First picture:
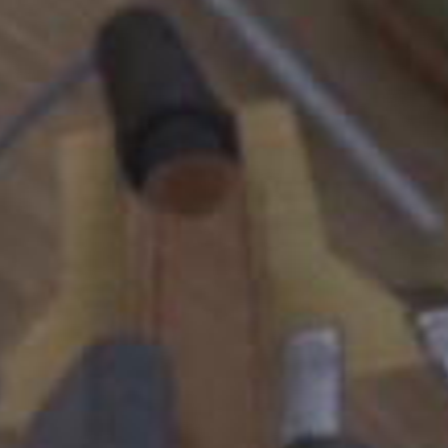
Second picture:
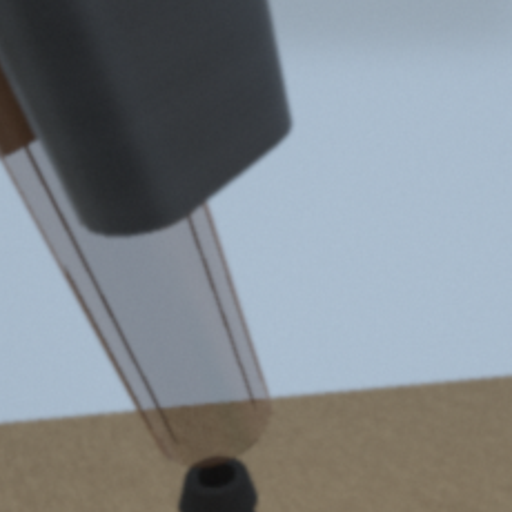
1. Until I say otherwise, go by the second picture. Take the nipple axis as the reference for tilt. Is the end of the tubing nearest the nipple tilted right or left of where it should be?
right
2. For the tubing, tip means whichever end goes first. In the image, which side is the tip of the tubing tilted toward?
Right
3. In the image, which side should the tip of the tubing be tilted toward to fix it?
Left
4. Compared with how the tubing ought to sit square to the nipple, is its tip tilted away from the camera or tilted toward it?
Away from the camera
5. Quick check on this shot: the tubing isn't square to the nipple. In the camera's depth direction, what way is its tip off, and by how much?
Away from the camera, 20°
